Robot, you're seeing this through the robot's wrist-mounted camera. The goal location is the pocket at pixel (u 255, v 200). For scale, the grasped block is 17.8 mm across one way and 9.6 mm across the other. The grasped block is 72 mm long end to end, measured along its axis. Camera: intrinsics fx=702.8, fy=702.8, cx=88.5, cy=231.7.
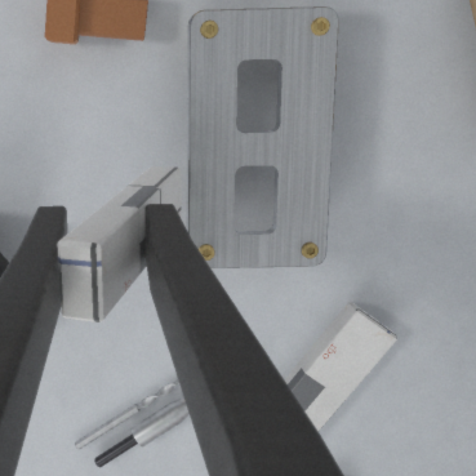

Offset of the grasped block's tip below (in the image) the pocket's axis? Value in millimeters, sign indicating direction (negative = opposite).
-1.9
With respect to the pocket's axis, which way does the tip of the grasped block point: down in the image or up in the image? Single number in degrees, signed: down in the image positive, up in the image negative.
-5
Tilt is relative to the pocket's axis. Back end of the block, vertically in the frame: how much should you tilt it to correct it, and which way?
5°, up
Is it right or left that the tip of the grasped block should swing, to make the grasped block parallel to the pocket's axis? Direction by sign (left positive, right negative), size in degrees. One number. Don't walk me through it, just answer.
+19
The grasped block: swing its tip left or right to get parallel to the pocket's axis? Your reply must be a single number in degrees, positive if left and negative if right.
+19
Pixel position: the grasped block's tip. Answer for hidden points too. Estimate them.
(166, 195)
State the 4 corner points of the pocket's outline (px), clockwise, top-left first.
(235, 166), (278, 165), (276, 234), (233, 235)
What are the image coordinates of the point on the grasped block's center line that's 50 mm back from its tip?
(112, 249)
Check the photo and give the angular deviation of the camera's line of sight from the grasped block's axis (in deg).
21 deg
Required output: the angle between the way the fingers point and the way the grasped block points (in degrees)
20 deg
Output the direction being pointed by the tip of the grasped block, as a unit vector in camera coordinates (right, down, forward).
[0.35, -0.30, 0.89]
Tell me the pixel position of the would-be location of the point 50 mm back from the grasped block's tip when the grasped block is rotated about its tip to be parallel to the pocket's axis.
(185, 233)
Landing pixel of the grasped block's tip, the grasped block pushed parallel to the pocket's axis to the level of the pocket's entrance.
(165, 193)
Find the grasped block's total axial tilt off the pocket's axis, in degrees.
20 deg
